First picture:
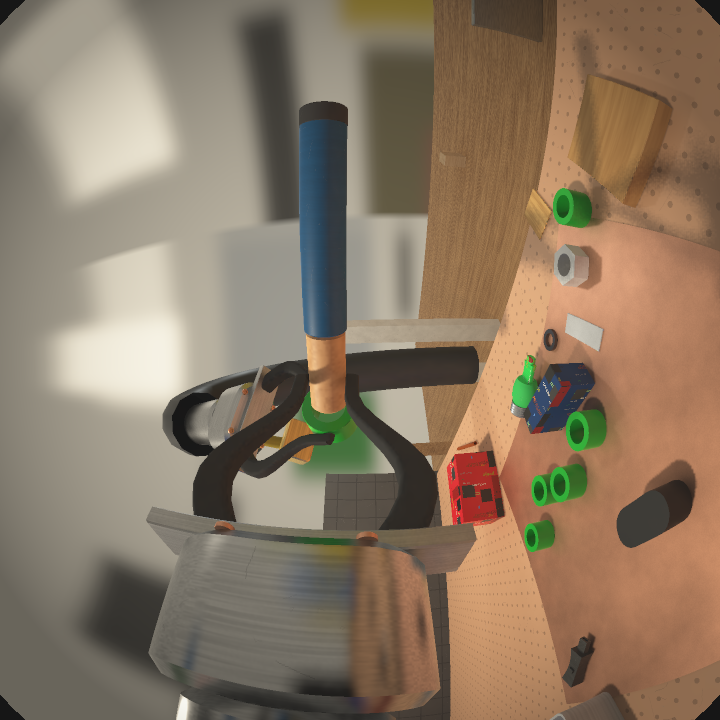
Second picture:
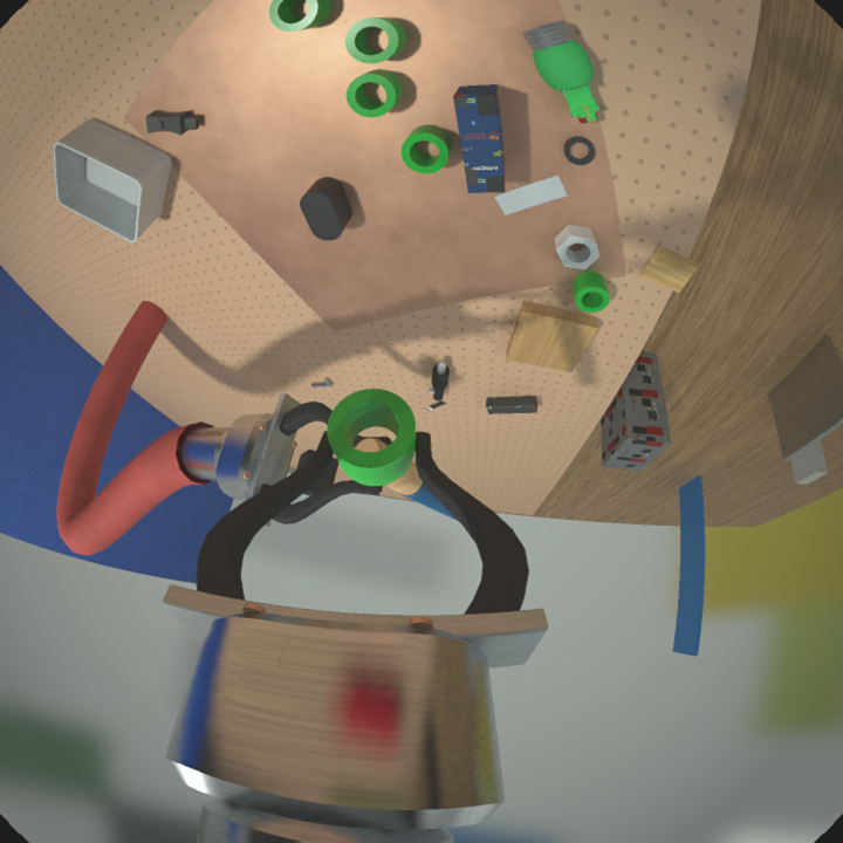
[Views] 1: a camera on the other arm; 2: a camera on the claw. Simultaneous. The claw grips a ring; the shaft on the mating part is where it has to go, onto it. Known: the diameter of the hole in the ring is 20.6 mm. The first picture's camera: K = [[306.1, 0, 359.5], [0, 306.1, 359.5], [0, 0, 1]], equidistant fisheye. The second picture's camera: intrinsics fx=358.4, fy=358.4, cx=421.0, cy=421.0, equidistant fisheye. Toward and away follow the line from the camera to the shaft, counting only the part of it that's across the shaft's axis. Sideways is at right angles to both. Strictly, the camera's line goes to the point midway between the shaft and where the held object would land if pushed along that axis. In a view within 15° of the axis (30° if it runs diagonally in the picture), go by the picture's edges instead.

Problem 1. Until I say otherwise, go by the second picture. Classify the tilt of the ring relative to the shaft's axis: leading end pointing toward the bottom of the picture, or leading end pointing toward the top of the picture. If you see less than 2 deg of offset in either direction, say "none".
Down
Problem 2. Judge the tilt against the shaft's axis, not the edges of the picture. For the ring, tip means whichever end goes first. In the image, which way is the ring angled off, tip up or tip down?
Tip down
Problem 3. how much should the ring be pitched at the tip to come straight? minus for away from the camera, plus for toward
+26.7°
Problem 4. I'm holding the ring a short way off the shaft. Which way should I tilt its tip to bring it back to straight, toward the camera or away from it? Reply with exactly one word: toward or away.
toward
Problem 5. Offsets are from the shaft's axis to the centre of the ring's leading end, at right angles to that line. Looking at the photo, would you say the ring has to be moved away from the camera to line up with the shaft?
Yes
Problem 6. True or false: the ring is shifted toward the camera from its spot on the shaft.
True
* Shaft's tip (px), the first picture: [328, 404]
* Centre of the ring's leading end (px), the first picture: [328, 406]
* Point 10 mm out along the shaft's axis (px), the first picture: [329, 419]
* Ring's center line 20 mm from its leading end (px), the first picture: [333, 418]
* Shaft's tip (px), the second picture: [365, 454]
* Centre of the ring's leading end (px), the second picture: [375, 448]
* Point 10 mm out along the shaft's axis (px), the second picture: [351, 446]
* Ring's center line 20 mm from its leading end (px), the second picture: [371, 427]
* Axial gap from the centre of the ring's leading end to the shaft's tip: 12.6 mm
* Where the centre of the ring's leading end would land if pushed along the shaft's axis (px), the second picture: [392, 459]
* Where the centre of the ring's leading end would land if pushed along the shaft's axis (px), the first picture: [327, 388]
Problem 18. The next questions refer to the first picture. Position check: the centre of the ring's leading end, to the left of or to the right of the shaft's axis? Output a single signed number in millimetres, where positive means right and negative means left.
-0.4
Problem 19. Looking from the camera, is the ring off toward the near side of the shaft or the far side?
Far side
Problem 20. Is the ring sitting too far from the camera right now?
Yes
